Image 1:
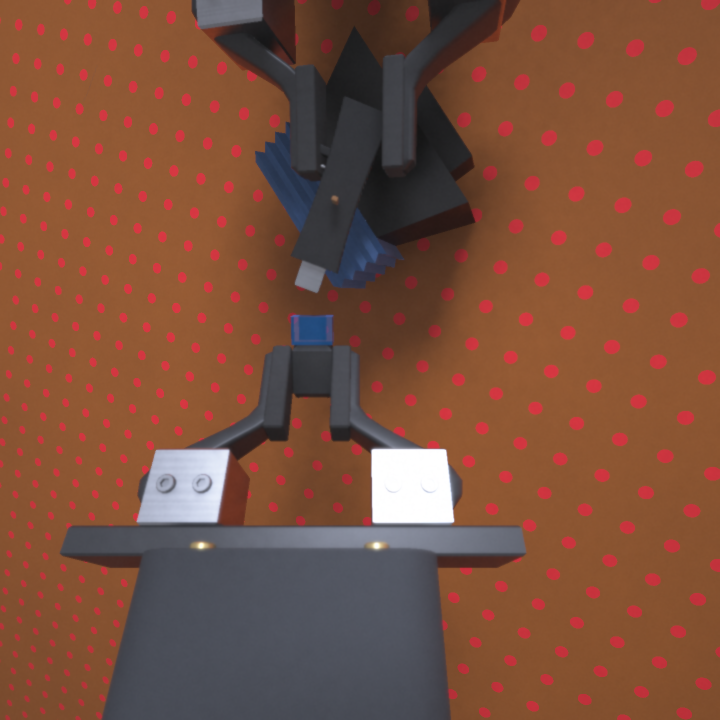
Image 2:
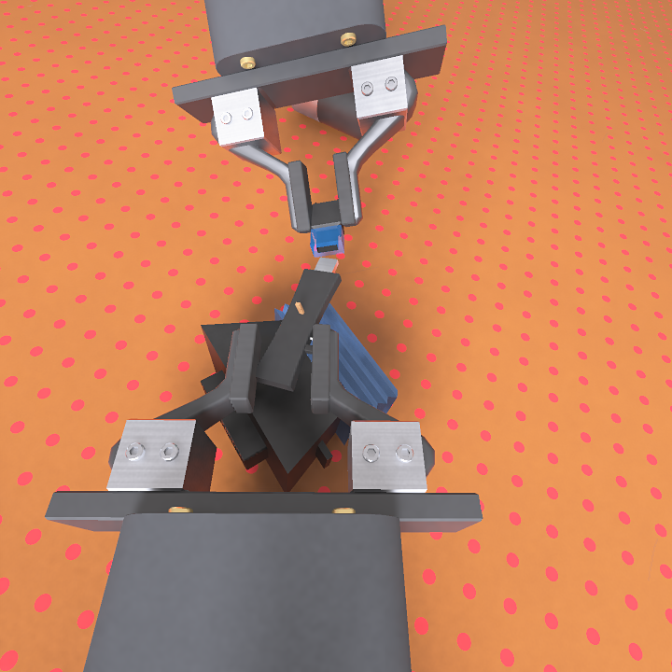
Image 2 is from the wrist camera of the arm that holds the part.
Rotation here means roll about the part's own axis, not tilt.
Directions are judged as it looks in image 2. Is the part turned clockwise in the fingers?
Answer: no
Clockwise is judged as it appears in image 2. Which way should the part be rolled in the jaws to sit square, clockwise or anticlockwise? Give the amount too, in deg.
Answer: 14° clockwise
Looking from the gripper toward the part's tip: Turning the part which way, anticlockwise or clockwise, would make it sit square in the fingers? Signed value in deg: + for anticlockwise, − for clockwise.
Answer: -14
